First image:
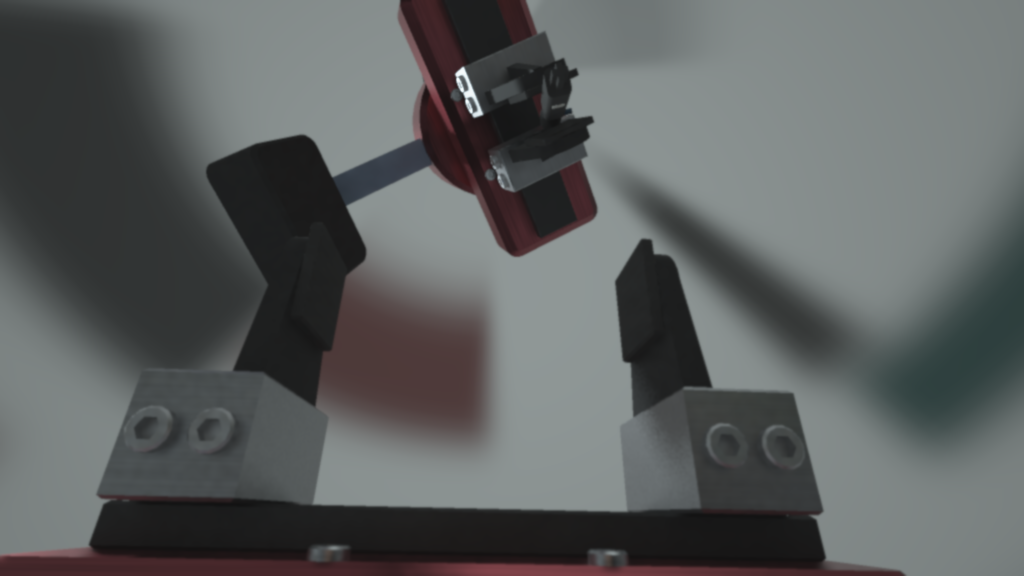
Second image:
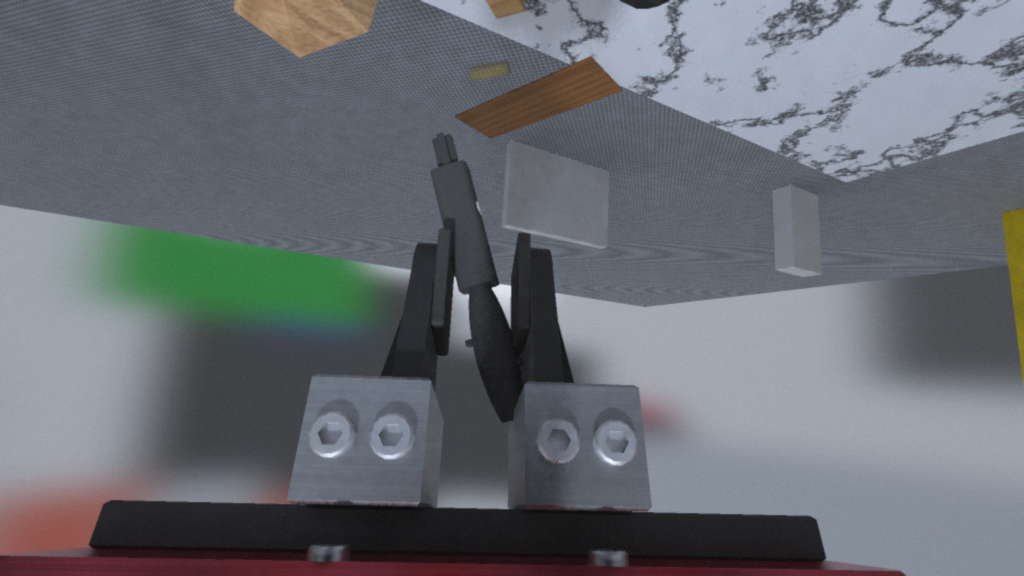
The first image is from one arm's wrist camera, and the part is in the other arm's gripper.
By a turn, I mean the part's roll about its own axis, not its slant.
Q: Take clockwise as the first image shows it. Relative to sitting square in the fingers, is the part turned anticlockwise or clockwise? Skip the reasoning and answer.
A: Clockwise
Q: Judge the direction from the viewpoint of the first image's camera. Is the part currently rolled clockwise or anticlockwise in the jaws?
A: Clockwise
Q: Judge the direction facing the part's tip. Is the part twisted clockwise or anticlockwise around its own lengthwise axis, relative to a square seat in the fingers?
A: Clockwise
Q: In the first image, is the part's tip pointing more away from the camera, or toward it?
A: Toward
